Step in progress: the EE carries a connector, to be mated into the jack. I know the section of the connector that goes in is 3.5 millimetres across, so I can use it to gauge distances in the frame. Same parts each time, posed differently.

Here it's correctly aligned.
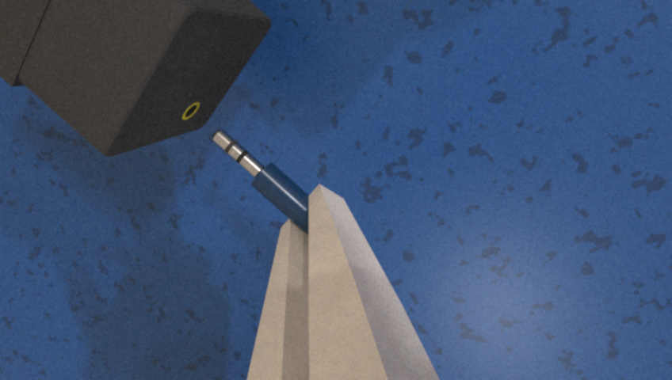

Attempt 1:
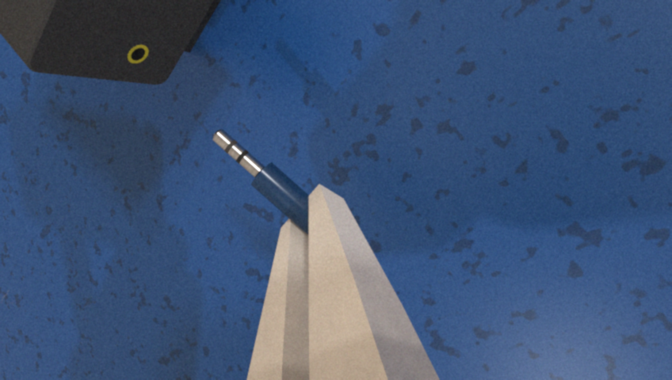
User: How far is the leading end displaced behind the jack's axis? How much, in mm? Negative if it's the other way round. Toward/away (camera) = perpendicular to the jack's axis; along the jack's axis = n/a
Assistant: 1.7

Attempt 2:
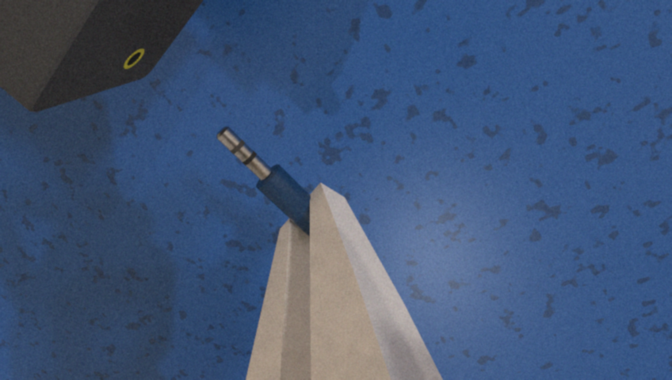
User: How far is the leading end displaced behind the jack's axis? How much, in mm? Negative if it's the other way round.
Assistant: -1.0

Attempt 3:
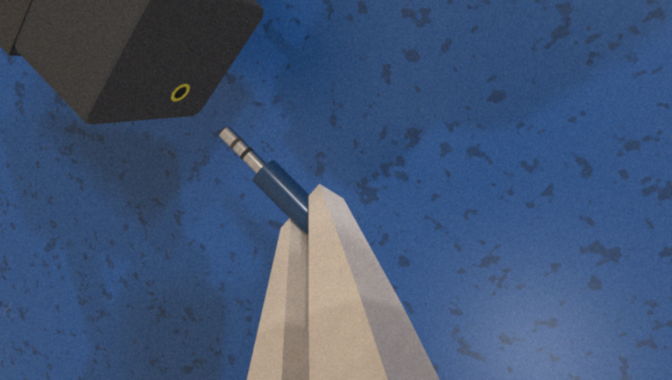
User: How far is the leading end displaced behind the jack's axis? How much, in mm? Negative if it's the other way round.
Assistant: 1.7

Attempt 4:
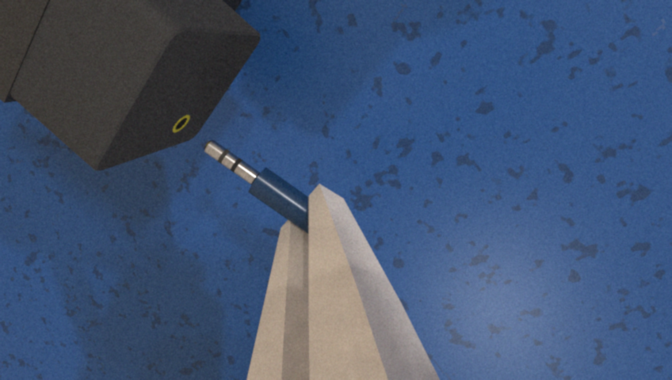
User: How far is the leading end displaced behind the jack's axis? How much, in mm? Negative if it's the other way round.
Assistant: -2.7

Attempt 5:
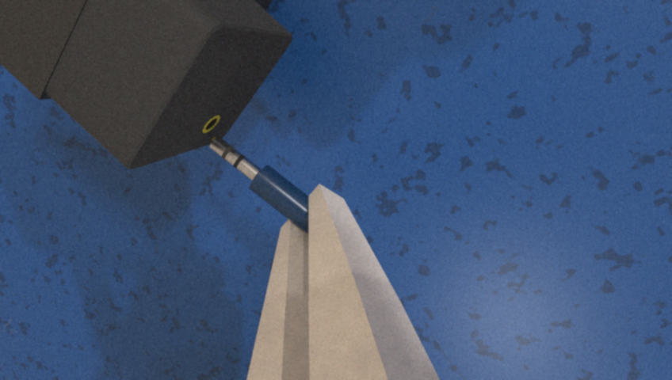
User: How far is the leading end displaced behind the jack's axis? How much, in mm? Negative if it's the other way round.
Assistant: 1.2

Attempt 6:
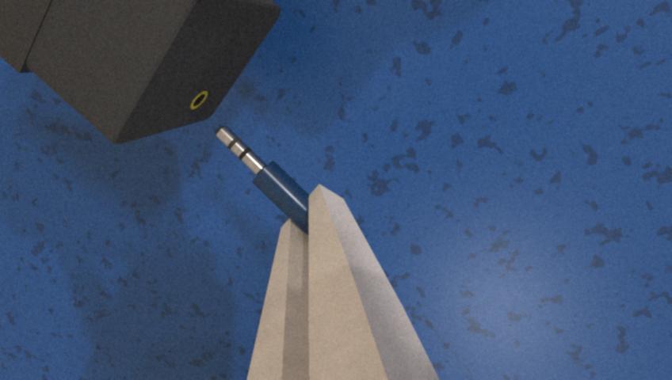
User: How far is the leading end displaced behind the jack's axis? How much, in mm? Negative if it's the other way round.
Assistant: 1.5
